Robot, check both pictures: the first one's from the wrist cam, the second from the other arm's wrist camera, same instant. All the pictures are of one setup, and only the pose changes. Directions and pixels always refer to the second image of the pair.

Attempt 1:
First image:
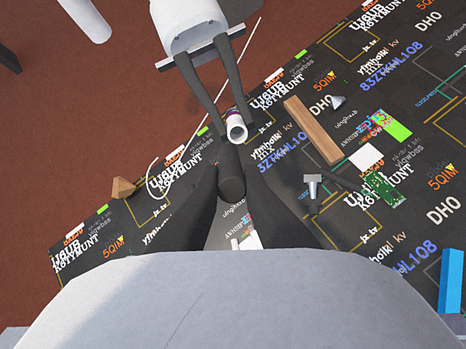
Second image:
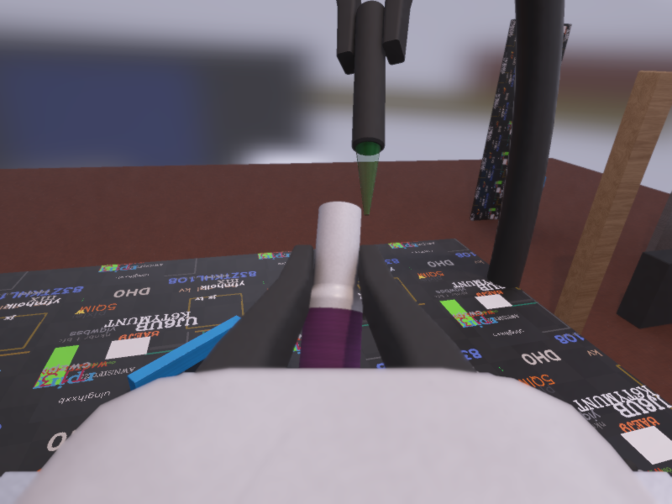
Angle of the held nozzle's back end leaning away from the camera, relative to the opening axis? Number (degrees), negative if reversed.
-1
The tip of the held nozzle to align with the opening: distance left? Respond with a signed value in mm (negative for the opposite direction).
10.4
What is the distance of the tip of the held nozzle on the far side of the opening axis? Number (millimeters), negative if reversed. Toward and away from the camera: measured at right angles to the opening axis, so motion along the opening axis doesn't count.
3.9
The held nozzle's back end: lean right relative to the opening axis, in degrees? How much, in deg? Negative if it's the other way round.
-1
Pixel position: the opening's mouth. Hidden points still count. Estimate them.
[340, 210]
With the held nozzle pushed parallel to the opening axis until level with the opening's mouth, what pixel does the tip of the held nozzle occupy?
[366, 215]

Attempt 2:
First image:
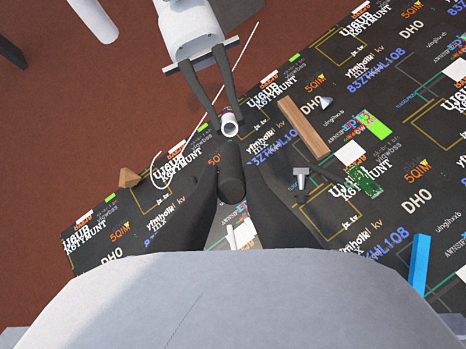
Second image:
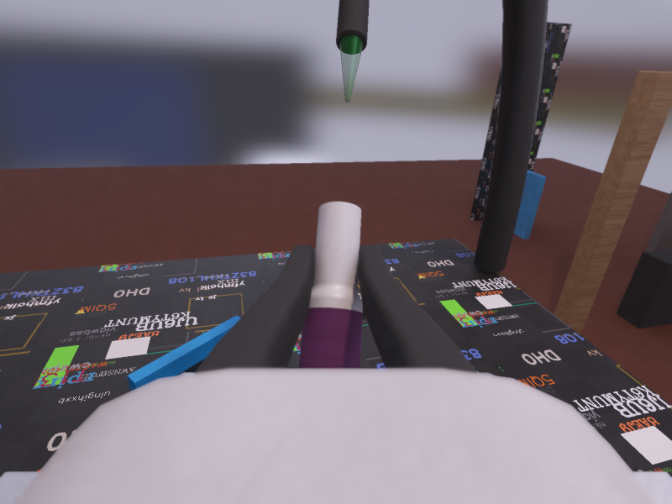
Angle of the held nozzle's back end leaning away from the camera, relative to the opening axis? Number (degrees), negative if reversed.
0
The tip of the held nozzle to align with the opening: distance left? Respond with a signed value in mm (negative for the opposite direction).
0.0
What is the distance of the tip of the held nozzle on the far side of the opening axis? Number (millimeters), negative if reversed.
0.0
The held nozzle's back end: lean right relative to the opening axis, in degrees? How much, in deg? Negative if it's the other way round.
0
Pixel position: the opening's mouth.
[340, 210]
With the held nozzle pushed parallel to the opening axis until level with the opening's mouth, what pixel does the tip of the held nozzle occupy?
[340, 210]

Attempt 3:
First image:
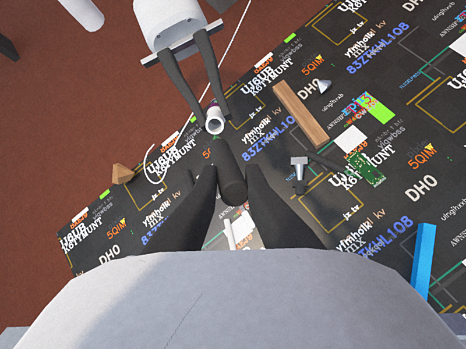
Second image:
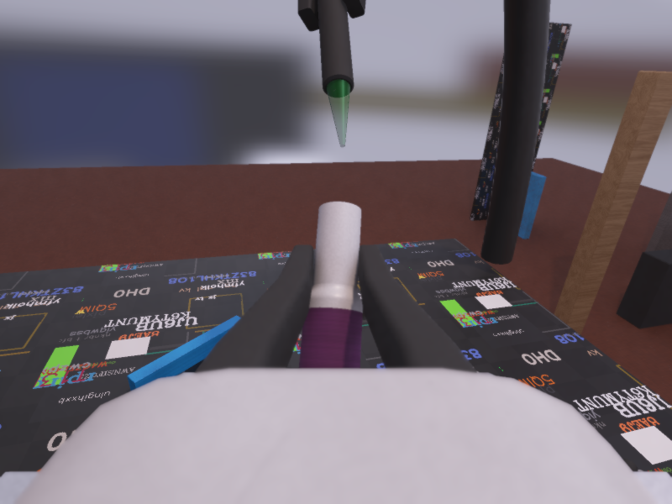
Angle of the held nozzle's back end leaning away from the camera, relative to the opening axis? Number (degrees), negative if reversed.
3
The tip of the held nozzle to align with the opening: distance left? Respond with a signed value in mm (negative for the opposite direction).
-0.8
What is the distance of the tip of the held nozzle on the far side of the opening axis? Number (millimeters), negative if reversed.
1.8
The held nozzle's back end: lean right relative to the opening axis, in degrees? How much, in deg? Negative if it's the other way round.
-7
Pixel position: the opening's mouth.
[340, 210]
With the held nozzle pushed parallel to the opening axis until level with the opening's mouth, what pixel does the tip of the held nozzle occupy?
[338, 211]

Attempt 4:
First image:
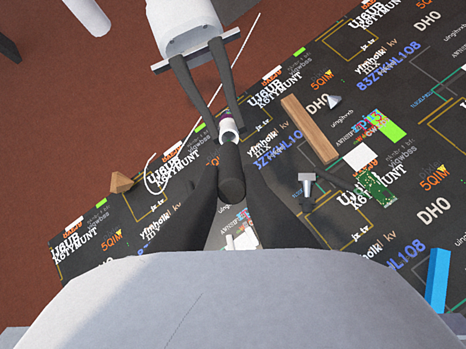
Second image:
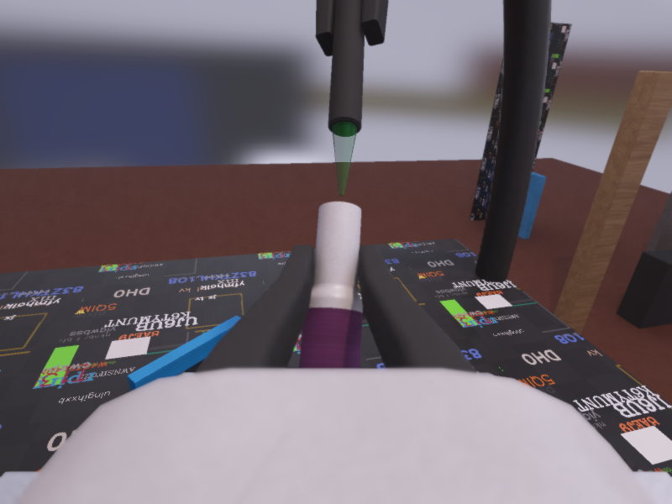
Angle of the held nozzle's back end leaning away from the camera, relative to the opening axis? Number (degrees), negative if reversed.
-1
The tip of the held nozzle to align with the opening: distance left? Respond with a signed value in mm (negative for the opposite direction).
0.1
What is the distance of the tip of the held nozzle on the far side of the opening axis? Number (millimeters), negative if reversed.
0.0
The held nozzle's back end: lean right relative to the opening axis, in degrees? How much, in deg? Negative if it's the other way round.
-1
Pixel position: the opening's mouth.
[340, 210]
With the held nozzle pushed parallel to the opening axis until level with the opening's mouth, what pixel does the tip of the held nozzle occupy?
[340, 210]

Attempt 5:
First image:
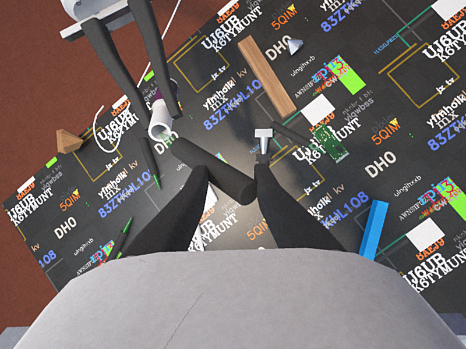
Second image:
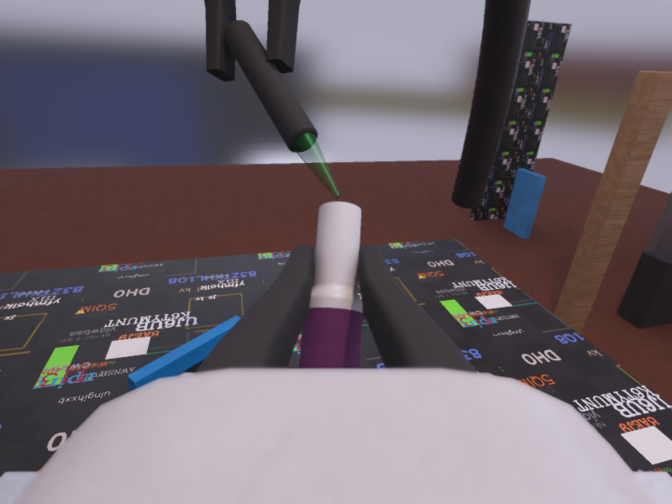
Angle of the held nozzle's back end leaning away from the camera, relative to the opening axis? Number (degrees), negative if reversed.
7
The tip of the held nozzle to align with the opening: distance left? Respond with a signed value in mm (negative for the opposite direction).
-1.3
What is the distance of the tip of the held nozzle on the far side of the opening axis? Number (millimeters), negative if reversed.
-0.8
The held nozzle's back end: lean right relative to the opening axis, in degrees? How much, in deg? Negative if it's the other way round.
-32
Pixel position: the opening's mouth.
[340, 210]
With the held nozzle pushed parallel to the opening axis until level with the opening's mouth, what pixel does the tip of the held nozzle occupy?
[336, 209]
